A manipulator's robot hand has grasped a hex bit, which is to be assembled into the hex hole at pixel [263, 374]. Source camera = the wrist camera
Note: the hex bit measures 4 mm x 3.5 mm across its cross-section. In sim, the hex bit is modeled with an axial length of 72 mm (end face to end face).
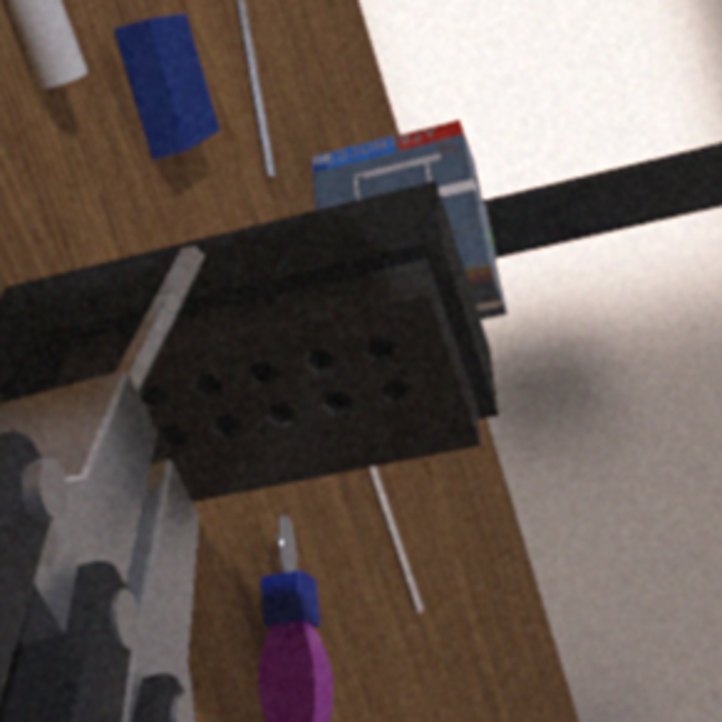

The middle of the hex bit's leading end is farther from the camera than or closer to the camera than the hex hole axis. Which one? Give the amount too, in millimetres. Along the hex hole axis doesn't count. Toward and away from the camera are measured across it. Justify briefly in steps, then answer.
Tip at [192, 256], hex hole at [263, 374]
Gap along the axis ≈ 2.0 mm
Pushed straight in, it lands at [195, 248]
Its miss has a component of 108.8 px closer to the camera
Scale that way ≈ 5.29 px/mm
Offset = 108.8 / 5.29 = 20.6 mm
Answer: closer, 20.6 mm

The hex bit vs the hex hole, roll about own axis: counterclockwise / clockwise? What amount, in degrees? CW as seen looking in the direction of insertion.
Can't tell exactly from this view: probably between 4° clockwise and 26° counterclockwise. I'd look again from closer, or from another side.

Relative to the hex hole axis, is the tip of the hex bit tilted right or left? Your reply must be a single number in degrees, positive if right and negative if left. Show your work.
Tip at [192, 256]
20 mm back along its center line: [145, 349]
If it were straight, that would be at [165, 347]
The difference has a component of 20.0 px left
At about 7.87 px/mm, that's 20.0 / 7.87 = 2.5 mm
Its tail end leans asin(2.5 / 20) = 7° that way, so its tip points right
Answer: 7
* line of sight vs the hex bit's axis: 41°
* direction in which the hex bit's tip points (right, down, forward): [0.19, -0.45, 0.87]
